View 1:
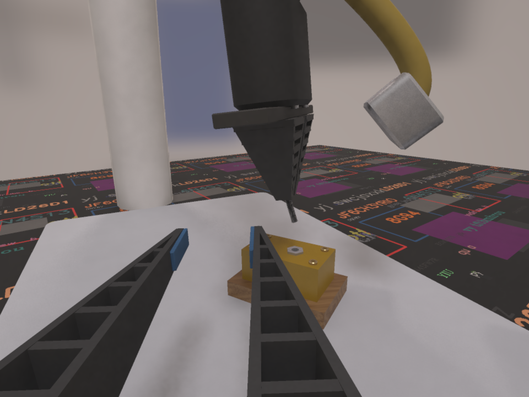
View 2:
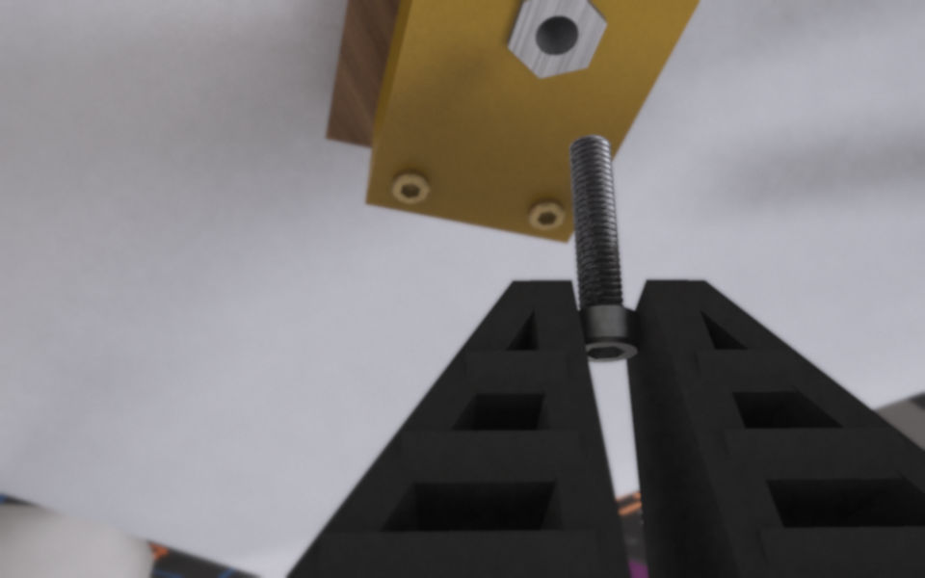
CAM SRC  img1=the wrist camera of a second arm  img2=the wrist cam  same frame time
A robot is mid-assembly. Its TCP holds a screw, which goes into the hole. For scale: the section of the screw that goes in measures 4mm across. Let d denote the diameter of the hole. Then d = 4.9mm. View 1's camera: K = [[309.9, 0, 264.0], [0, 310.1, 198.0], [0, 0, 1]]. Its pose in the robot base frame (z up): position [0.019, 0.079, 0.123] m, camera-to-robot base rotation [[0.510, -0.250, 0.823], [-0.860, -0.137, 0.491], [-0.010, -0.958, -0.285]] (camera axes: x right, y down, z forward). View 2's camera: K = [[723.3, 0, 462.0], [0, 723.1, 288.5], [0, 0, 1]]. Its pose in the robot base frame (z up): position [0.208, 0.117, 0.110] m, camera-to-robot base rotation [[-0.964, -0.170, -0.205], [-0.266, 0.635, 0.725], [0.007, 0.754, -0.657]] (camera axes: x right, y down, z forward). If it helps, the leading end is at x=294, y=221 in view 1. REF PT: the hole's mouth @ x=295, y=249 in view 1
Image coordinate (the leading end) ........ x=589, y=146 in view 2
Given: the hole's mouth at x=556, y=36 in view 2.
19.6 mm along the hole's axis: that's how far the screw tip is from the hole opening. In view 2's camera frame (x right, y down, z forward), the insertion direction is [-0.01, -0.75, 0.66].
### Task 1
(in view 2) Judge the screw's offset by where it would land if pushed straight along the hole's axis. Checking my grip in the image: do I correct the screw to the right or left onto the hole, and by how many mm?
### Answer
Left, 1 mm

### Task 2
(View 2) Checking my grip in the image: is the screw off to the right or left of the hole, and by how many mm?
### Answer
Right, 1 mm

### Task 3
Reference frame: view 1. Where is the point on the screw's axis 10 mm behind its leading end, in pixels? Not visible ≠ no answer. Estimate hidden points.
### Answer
x=290, y=206

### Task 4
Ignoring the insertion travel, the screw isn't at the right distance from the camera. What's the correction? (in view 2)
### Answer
Bring it closer to the camera.

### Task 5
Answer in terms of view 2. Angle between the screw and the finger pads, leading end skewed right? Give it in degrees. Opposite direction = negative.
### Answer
+1.2

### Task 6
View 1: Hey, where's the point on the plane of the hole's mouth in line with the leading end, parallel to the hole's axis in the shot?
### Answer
x=294, y=250

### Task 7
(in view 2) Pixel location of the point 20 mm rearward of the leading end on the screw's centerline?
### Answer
x=603, y=343

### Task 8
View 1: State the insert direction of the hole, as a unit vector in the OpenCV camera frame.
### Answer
[0.01, 0.96, 0.29]

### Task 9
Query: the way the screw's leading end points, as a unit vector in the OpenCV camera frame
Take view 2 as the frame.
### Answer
[0.01, -0.92, 0.40]

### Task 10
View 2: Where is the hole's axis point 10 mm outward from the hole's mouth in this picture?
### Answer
x=565, y=86

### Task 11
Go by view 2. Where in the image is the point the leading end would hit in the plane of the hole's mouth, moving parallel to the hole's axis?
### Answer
x=568, y=38

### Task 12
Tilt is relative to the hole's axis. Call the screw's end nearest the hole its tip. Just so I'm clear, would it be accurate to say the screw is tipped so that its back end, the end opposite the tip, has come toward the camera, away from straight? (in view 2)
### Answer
No

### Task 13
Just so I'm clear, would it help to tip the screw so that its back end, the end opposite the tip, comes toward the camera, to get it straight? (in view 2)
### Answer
Yes
